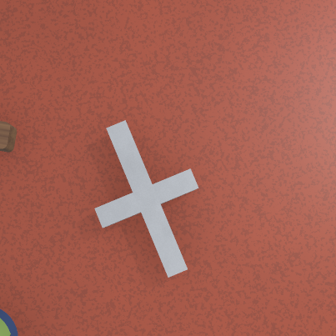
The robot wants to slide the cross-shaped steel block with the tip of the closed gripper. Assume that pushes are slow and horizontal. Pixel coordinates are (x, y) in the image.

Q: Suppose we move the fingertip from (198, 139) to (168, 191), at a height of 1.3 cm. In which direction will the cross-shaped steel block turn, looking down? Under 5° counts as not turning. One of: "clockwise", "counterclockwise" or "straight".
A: clockwise
